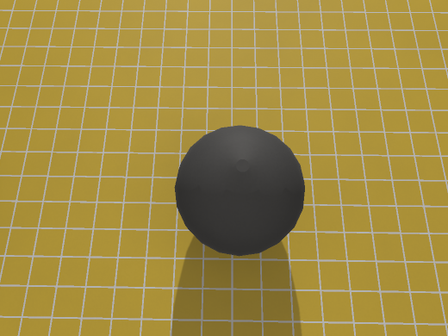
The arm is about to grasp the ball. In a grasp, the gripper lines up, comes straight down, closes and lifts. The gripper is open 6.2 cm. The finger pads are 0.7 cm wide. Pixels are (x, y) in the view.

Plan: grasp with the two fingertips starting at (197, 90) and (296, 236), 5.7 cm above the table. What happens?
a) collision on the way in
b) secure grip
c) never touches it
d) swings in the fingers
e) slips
c
